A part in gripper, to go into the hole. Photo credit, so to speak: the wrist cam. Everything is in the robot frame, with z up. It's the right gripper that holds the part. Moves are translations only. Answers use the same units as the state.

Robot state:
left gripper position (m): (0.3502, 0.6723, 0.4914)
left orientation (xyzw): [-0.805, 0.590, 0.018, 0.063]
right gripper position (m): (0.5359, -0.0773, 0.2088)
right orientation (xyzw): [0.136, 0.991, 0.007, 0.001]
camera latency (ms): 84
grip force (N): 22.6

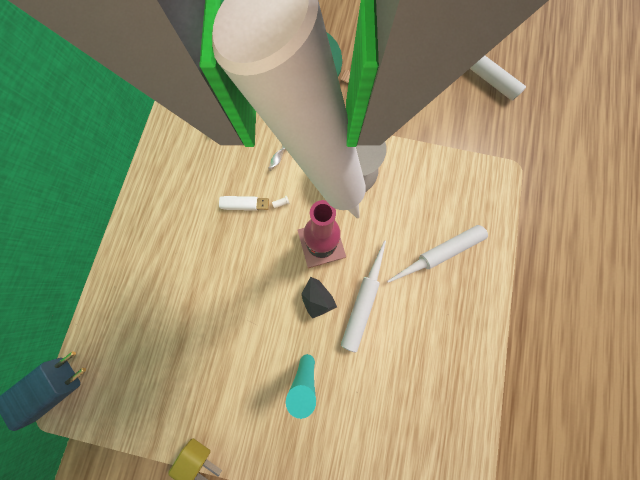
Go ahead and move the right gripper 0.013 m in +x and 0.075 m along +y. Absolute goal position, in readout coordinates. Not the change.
(0.5489, -0.0023, 0.2088)

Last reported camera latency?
84 ms
